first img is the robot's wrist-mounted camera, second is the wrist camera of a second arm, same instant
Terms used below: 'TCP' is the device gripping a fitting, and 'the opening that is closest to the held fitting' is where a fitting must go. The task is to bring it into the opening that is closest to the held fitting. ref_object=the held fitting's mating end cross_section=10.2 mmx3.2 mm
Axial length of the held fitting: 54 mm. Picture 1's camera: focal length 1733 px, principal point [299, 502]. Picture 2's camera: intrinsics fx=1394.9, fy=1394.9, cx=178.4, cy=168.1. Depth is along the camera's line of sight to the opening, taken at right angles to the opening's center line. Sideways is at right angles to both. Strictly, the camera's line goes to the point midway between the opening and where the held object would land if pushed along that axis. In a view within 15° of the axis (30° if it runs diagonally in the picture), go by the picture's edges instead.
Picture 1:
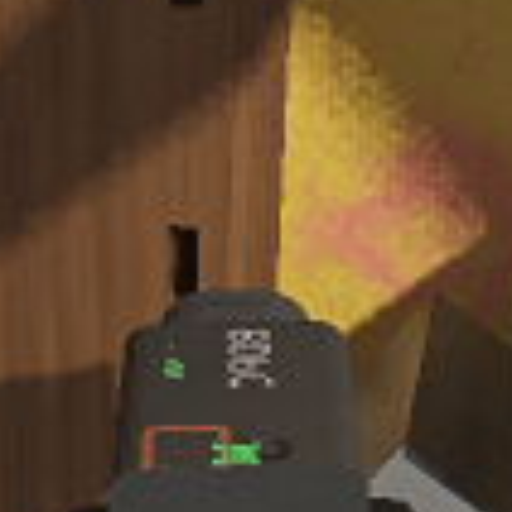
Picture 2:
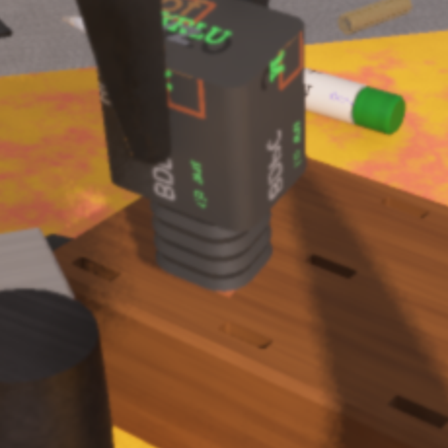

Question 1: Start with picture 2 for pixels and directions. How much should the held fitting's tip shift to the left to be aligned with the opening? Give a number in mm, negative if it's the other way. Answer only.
-5.5
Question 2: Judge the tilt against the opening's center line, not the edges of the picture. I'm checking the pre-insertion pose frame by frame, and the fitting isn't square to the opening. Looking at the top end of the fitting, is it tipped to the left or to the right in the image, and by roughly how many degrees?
To the left, about 3.9°
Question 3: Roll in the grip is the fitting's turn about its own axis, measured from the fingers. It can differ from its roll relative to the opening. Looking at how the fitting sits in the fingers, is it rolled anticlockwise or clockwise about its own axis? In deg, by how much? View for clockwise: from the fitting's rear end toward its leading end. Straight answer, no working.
0.0°
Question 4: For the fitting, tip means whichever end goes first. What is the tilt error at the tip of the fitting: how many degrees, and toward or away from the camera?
10.6° away from the camera
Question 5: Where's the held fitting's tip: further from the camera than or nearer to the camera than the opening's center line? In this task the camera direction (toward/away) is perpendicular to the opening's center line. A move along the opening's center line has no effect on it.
nearer
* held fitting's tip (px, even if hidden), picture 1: [235, 337]
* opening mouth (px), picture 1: [182, 267]
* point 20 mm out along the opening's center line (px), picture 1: [144, 344]
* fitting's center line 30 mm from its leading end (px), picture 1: [238, 470]
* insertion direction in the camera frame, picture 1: [0.15, -0.53, 0.83]
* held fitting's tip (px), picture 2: [216, 286]
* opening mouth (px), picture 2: [245, 334]
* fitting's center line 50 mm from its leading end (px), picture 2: [199, 52]
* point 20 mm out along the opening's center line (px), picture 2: [248, 243]
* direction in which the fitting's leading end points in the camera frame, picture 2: [0.07, 0.77, 0.63]
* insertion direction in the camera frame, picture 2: [-0.01, 0.88, 0.48]
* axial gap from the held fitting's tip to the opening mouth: 15.4 mm
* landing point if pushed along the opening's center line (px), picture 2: [214, 357]
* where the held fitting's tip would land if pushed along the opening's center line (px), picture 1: [258, 279]
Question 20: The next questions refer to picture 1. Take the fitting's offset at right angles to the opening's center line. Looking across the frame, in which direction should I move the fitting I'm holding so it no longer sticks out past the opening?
To the left.
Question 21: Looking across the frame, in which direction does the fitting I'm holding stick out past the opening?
To the right.
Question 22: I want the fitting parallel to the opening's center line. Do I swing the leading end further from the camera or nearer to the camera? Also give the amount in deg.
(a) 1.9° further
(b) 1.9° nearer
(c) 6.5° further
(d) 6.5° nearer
d
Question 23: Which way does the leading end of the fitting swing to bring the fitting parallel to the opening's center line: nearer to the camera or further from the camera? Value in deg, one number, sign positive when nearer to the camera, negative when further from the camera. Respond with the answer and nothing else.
6.5
